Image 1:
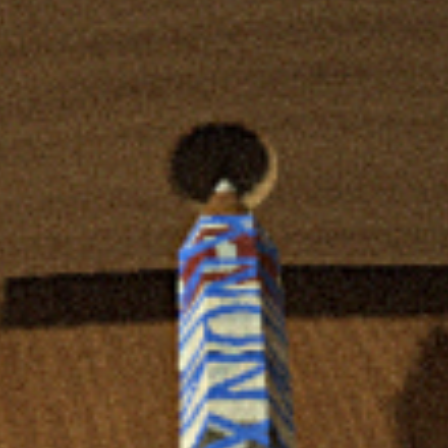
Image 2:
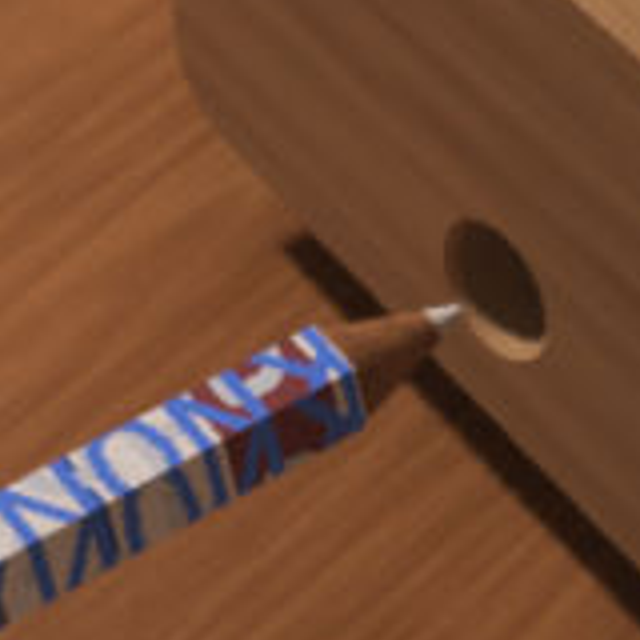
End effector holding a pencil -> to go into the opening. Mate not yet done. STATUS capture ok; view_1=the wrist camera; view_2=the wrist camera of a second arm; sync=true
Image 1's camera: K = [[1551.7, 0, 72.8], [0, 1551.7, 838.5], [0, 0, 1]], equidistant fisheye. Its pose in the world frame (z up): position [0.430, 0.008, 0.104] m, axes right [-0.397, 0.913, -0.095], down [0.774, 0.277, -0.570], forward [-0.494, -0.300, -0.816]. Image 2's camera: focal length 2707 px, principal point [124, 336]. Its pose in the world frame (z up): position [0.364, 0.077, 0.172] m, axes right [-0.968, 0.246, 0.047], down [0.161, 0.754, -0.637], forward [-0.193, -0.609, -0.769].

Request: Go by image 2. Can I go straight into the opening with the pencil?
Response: Yes. It's lined up and straight, so guide it straight in.
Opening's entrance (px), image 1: [221, 168]
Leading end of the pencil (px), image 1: [225, 184]
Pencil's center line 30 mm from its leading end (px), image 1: [234, 363]
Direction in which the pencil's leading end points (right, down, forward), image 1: [0.05, -0.82, 0.57]
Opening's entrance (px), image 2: [494, 290]
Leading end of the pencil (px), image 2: [459, 311]
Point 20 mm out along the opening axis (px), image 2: [279, 406]
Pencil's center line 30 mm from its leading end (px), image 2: [125, 491]
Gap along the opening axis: 3.6 mm
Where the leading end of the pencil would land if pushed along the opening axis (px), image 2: [497, 291]
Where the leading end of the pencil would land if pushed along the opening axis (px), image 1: [224, 167]

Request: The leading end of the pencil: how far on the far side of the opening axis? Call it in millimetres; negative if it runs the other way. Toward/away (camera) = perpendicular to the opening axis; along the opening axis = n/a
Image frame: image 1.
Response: -0.2

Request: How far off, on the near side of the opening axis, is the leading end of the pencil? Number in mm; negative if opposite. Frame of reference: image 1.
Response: 0.2
